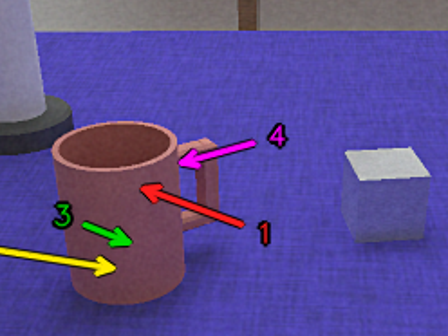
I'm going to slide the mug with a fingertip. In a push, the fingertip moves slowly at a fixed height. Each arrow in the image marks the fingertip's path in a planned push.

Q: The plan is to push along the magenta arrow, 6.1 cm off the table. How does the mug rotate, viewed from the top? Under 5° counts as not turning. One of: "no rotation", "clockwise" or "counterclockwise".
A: no rotation
